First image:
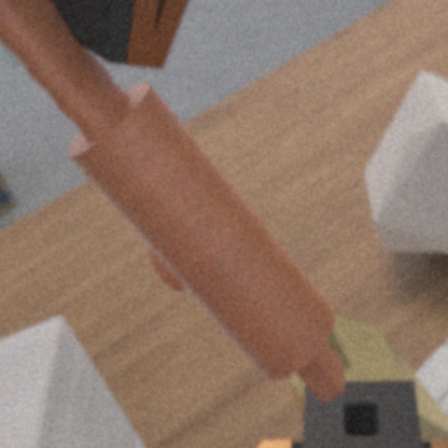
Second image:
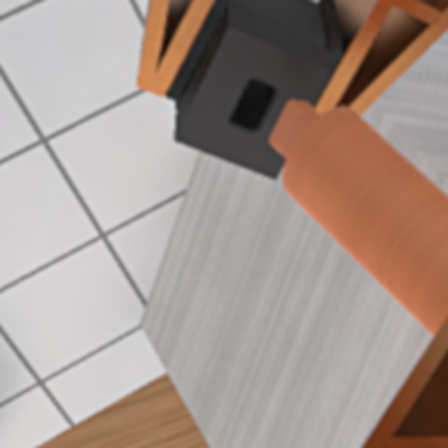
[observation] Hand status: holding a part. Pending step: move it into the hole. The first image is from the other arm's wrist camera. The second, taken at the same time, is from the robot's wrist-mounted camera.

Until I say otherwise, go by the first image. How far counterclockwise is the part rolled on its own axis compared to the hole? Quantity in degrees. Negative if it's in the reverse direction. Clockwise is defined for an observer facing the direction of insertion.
0
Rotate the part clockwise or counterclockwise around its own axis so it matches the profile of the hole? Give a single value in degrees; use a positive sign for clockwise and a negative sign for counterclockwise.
0
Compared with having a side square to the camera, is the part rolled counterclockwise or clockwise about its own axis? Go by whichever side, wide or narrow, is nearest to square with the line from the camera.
clockwise
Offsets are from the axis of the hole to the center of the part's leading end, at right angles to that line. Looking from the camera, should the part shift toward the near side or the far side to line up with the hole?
Far side
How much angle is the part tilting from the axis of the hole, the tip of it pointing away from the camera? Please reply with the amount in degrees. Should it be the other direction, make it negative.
+1
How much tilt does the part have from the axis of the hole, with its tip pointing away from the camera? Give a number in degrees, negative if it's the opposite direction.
+1
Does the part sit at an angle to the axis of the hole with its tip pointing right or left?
right
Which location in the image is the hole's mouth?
[361, 418]
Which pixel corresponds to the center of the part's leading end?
[333, 383]
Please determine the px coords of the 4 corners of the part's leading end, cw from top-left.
[322, 375], [345, 361], [345, 391], [322, 406]
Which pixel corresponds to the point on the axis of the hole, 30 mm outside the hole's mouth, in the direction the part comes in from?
[361, 139]
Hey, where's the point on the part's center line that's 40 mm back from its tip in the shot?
[54, 54]
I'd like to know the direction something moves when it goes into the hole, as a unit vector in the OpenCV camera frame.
[0.00, 0.85, 0.53]
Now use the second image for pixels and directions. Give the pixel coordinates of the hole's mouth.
[253, 106]
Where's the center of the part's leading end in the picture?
[287, 121]
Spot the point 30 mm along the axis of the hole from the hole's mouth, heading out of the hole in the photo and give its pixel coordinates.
[265, 238]
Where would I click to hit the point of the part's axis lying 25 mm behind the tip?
[434, 259]
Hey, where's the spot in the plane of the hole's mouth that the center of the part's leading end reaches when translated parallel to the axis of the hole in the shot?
[284, 100]
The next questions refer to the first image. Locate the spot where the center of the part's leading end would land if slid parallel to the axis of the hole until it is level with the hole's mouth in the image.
[334, 429]
